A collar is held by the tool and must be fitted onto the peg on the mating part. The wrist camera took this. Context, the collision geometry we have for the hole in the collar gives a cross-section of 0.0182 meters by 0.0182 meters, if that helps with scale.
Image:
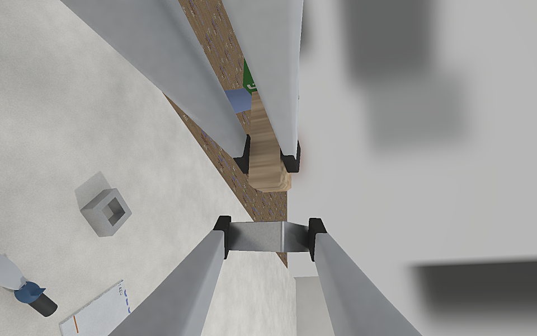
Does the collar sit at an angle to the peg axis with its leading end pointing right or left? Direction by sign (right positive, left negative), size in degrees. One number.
1
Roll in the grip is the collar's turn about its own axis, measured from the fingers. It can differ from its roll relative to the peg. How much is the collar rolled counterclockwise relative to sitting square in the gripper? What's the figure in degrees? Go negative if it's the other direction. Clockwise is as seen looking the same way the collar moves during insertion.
30
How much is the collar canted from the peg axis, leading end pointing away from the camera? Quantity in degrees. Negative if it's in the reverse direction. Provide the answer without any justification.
1
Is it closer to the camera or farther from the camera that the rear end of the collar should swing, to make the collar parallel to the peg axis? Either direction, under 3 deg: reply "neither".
neither
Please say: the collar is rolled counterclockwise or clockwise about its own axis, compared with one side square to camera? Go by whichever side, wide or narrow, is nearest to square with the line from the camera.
Counterclockwise
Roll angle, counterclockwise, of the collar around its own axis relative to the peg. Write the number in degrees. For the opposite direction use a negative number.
7
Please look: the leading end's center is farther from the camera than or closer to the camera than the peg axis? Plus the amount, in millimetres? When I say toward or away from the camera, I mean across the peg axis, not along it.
Can't tell exactly from this view: probably between 6.0 mm closer and 6.0 mm farther. I'd look again from closer, or from another side.
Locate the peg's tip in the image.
(270, 189)
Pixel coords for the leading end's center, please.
(270, 224)
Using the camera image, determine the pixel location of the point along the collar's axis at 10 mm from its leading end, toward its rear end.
(269, 244)
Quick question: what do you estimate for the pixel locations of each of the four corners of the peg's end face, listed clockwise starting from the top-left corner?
(253, 187), (277, 186), (286, 191), (264, 192)
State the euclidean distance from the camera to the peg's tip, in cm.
13.9 cm
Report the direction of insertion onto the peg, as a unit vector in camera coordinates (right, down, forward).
[0.01, -0.96, 0.27]
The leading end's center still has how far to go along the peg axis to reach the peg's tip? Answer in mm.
17.8 mm
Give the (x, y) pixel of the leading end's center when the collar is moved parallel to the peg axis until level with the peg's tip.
(270, 189)
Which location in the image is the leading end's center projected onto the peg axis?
(269, 224)
